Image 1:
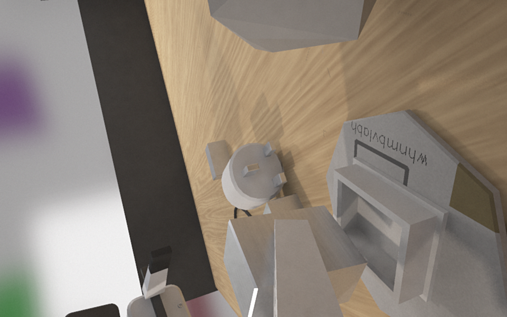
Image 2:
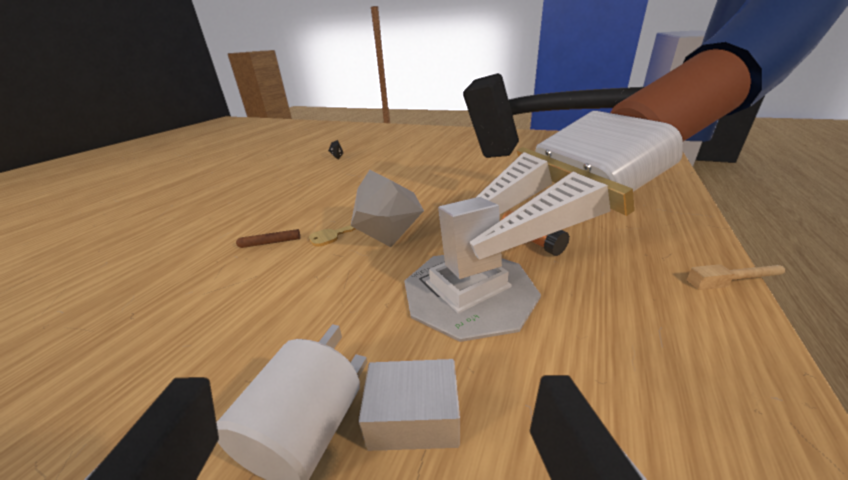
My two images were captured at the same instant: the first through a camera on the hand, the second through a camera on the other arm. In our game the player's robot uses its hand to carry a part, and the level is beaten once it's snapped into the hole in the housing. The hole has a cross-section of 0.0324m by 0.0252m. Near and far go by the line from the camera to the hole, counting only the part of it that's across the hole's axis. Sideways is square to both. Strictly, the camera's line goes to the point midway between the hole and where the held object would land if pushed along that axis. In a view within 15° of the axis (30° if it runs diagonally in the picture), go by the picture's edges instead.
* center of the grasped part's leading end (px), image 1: [337, 251]
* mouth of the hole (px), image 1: [363, 231]
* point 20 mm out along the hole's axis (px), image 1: [316, 247]
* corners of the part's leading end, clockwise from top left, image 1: [325, 207], [367, 261], [349, 298], [314, 242]
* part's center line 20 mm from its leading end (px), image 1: [290, 260]
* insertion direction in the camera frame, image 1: [0.93, -0.22, 0.28]
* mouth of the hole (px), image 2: [468, 270]
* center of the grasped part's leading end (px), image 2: [472, 266]
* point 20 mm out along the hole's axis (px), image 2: [468, 245]
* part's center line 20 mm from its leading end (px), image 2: [470, 237]
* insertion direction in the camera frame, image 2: [0.06, 0.85, 0.52]
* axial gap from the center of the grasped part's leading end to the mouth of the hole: 9.2 mm
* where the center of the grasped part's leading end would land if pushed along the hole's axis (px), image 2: [472, 277]
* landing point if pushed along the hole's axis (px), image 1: [357, 243]
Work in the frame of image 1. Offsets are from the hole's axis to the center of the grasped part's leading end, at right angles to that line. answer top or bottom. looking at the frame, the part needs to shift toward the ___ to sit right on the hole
top
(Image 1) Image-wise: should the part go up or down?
Up
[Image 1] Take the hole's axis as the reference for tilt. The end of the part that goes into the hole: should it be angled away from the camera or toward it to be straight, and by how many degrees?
Toward the camera, 7°
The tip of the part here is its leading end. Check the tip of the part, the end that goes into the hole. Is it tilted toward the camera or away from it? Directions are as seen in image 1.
Away from it
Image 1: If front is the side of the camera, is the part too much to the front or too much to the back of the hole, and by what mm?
Too much to the back, 7.8 mm.
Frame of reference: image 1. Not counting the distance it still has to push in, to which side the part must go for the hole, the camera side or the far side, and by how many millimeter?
To the camera side, 7.8 mm.
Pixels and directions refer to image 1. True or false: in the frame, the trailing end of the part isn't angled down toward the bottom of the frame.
True
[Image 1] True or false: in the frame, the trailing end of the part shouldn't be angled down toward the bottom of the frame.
False
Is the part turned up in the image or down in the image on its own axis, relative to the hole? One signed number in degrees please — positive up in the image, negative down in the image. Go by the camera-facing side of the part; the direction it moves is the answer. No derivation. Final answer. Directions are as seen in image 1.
-11
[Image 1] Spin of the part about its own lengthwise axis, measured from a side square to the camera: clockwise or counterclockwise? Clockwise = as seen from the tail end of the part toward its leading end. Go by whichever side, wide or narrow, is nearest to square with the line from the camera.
counterclockwise
